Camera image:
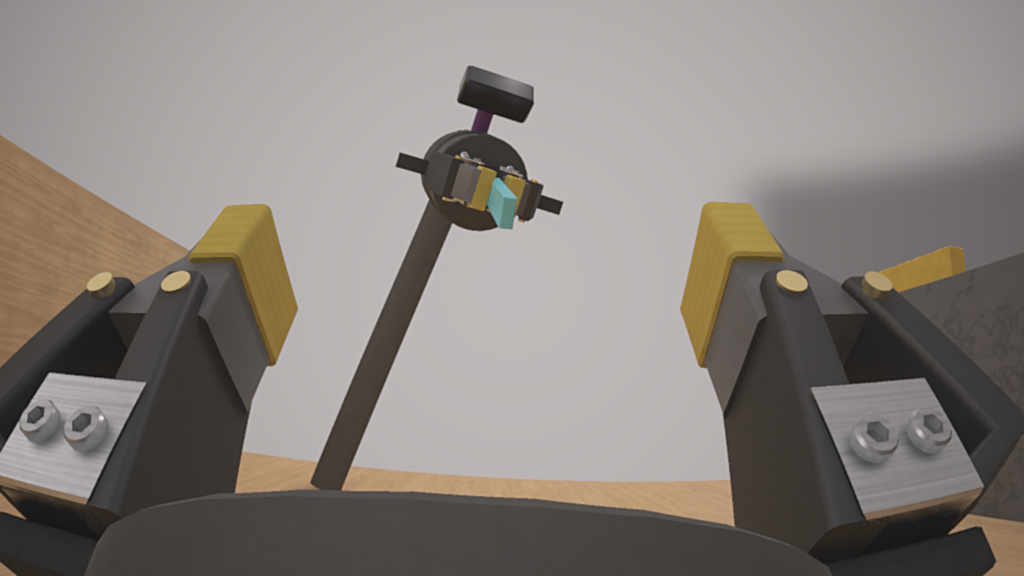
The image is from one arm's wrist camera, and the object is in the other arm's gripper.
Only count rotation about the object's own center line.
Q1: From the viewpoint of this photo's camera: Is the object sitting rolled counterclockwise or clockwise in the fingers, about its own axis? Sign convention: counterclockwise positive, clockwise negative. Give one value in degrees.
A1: 11

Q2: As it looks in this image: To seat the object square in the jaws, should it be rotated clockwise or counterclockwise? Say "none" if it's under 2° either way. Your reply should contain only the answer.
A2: Clockwise

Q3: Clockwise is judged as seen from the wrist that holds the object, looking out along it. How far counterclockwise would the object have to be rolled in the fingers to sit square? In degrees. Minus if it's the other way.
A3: 11

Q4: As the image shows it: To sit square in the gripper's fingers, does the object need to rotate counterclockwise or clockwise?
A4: Clockwise
